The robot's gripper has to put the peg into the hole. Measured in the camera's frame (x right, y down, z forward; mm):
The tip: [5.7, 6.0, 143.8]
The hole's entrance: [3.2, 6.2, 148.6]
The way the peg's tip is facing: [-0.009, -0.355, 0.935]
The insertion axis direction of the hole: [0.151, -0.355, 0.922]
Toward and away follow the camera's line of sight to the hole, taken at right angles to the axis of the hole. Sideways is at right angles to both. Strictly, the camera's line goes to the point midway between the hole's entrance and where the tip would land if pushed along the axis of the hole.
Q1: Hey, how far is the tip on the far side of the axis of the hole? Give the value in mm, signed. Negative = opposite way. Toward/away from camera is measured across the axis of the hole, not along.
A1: -2.6

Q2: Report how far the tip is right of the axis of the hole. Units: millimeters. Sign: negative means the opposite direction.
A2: 2.6

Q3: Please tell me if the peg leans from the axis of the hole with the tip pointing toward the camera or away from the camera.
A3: Away

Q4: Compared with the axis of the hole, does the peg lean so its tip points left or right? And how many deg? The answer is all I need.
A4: Left, 9°
